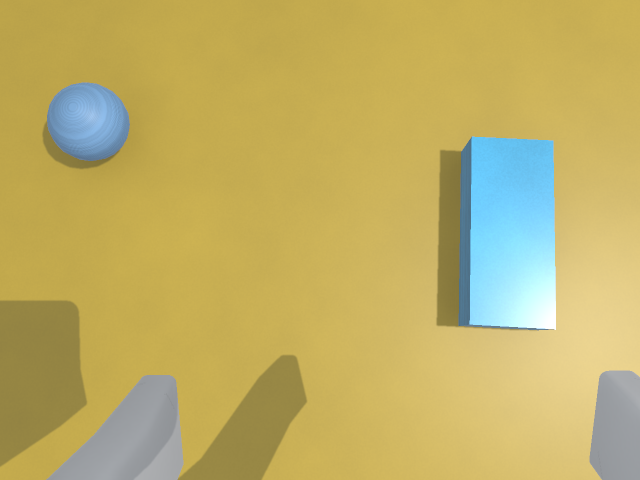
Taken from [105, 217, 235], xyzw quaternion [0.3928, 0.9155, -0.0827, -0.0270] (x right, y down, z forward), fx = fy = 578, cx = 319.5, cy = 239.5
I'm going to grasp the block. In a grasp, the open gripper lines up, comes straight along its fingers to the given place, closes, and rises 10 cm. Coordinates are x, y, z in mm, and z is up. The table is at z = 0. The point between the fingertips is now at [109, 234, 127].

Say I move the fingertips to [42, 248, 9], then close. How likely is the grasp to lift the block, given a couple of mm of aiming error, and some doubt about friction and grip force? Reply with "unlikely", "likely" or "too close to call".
likely

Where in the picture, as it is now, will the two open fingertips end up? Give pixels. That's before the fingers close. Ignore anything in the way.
[405, 279] and [595, 276]

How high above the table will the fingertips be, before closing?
9 mm

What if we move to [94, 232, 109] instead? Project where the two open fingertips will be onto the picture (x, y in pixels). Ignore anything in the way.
[245, 353] and [594, 349]

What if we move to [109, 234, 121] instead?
[188, 418] and [578, 415]

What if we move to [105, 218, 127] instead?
[137, 347] and [541, 343]

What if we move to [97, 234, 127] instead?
[227, 375] and [637, 371]

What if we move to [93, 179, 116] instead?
[68, 175] and [414, 170]

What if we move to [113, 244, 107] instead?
[224, 461] and [577, 458]
